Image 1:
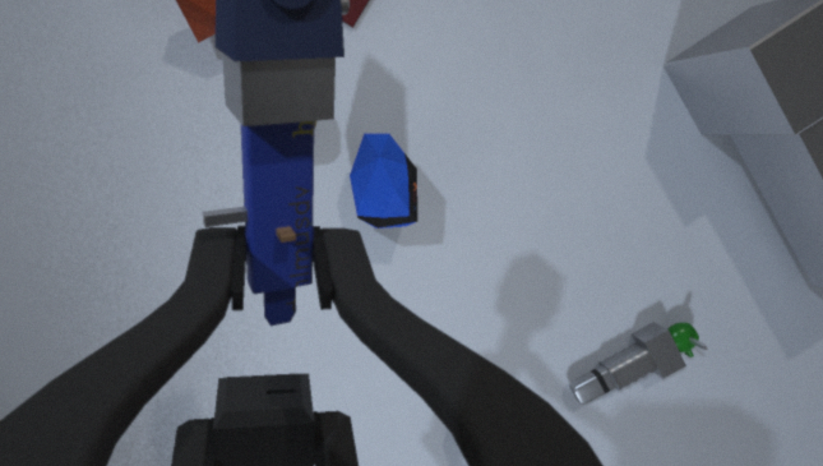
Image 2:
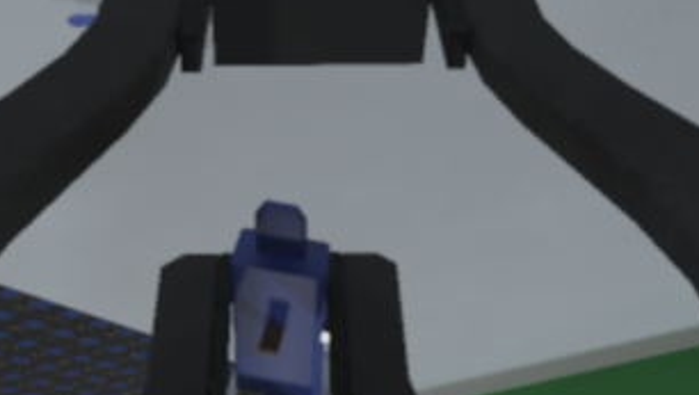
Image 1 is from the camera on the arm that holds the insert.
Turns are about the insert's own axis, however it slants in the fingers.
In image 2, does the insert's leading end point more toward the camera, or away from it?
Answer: toward
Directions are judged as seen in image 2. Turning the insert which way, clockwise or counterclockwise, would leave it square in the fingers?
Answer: counterclockwise
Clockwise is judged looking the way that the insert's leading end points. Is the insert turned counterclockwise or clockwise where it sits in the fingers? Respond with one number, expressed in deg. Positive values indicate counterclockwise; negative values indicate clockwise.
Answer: 14
